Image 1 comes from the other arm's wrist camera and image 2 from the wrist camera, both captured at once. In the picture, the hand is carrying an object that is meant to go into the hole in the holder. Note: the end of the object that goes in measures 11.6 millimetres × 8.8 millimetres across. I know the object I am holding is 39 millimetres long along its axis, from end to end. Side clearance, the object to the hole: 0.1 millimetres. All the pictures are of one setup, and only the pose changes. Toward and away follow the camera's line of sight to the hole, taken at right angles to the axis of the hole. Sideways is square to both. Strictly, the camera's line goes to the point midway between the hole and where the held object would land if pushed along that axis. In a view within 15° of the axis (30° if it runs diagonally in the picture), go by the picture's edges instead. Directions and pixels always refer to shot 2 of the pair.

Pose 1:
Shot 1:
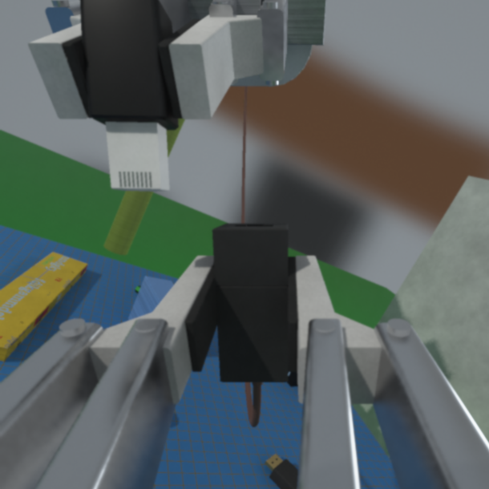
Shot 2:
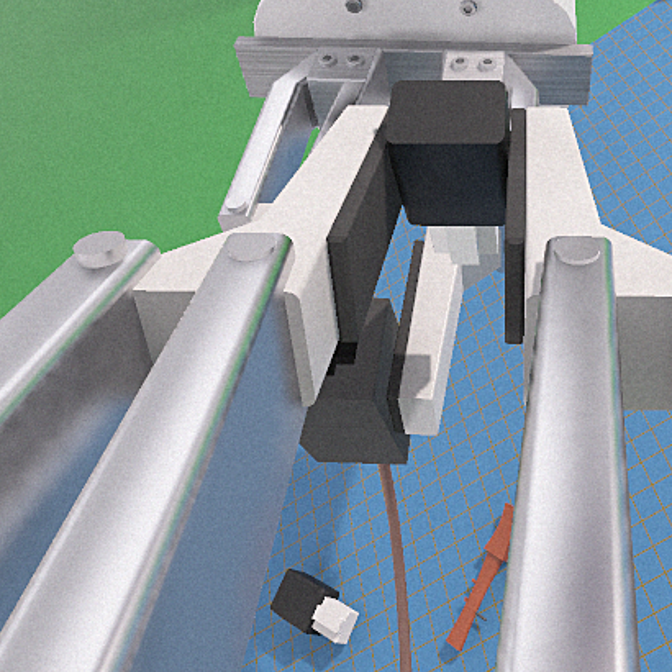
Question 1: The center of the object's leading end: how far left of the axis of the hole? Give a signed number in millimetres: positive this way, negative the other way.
-30
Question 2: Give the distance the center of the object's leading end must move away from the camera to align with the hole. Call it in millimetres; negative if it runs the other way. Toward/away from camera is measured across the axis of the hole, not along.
-6
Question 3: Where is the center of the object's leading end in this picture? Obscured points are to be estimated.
(467,238)
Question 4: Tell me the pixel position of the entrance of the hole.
(325,346)
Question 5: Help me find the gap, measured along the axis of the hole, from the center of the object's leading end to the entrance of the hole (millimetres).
10 mm

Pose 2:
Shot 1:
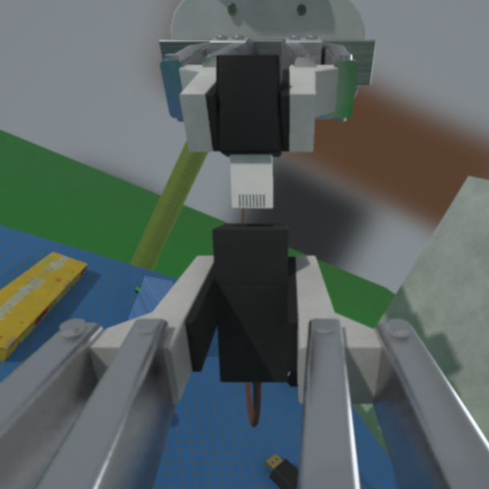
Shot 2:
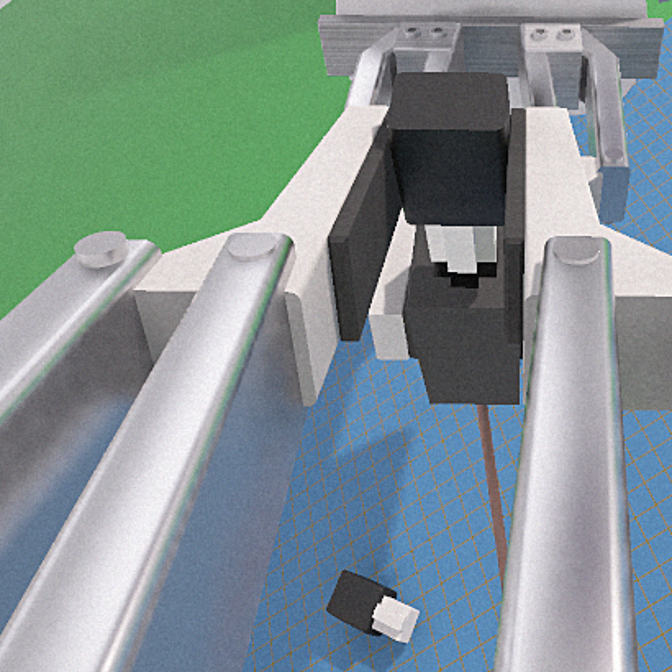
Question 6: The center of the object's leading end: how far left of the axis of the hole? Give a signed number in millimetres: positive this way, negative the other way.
0
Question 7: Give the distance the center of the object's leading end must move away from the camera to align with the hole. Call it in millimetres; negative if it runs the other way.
0
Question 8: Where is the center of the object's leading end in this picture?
(464,247)
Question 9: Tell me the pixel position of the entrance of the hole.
(466,261)
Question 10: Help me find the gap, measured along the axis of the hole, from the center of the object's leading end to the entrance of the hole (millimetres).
5 mm
